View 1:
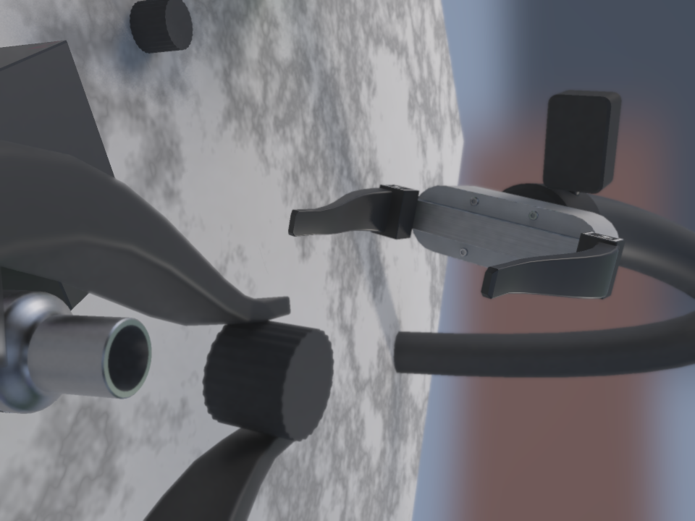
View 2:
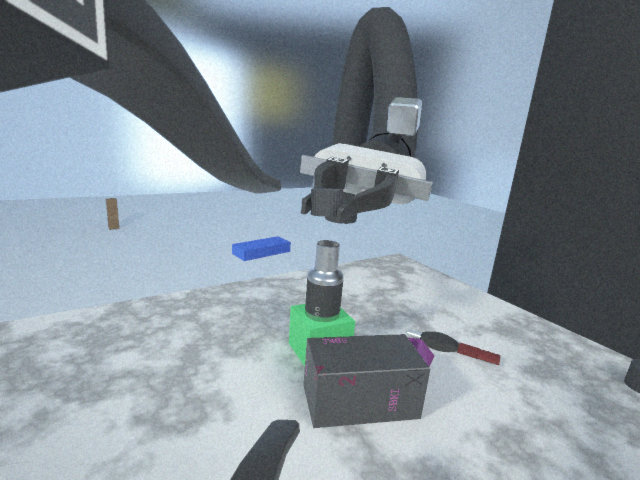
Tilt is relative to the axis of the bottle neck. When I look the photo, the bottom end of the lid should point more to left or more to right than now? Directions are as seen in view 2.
left
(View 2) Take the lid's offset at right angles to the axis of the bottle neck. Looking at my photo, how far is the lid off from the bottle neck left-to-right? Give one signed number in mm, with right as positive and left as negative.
-3 mm
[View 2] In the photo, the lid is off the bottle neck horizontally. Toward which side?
The left side
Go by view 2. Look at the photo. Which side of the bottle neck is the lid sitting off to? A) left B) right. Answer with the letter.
A
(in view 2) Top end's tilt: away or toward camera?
away
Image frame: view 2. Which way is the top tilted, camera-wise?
Away from the camera.
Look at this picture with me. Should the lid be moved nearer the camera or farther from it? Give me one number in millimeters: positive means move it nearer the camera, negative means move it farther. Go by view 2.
-4 mm
